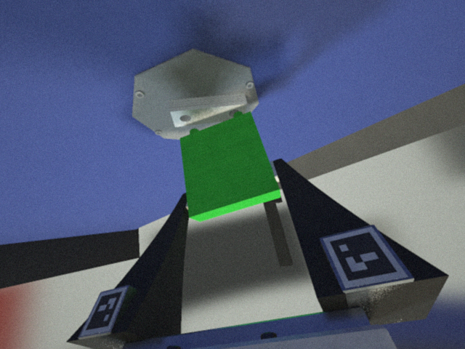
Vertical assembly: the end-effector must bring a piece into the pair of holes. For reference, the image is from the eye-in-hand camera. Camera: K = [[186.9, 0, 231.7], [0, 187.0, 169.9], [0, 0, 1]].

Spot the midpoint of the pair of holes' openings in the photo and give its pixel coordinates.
(210, 115)
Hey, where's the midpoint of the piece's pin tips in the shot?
(215, 123)
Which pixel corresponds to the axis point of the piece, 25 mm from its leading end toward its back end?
(221, 145)
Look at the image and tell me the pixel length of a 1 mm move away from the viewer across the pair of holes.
0.7
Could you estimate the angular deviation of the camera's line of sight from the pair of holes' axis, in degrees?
54
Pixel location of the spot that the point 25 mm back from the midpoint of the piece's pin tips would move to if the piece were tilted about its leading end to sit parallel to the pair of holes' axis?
(220, 147)
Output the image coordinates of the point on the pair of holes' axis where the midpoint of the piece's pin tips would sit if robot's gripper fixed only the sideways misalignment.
(210, 119)
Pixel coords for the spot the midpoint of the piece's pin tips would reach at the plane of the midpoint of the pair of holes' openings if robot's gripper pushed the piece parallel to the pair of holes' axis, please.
(214, 119)
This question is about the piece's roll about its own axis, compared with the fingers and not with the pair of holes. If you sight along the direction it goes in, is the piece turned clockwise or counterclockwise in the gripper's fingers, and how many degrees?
Clockwise, 6 degrees
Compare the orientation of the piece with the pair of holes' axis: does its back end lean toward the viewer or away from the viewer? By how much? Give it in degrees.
8 deg toward
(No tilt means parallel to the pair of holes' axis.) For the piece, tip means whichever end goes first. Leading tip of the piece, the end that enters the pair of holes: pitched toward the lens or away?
Away
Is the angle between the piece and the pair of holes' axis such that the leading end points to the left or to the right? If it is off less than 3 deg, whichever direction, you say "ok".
ok
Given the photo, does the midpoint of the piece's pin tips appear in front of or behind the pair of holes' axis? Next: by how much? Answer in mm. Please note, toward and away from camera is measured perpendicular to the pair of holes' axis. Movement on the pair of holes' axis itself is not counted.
6.8 mm behind
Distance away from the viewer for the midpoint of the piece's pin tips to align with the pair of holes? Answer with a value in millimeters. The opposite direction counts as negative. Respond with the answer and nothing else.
-6.8
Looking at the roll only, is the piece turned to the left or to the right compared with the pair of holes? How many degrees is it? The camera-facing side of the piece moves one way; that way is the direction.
20 deg left
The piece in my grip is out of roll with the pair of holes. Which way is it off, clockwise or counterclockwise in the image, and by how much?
Counterclockwise, by 20°.
